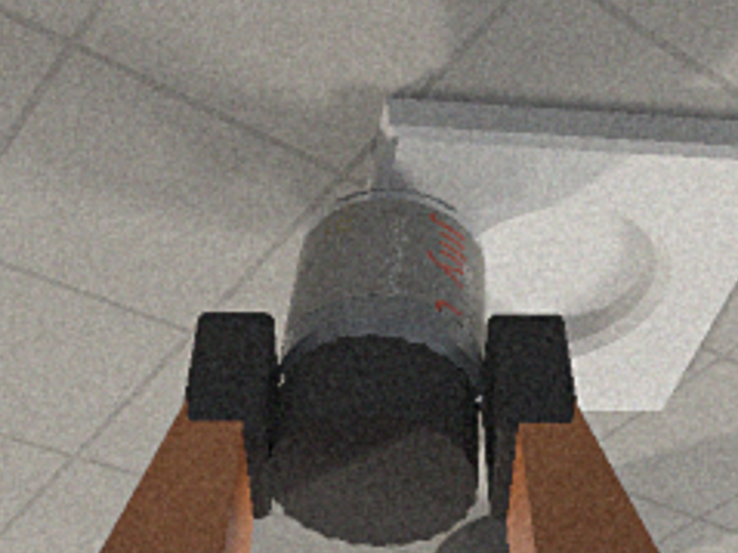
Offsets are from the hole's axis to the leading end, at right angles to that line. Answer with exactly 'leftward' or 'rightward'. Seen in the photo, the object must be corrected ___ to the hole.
rightward
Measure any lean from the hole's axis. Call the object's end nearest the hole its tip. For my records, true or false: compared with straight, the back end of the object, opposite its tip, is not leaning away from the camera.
True
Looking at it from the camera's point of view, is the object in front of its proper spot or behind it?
front
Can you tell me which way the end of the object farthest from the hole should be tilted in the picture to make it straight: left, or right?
Right
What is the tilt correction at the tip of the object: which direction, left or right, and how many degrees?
Left, 8°
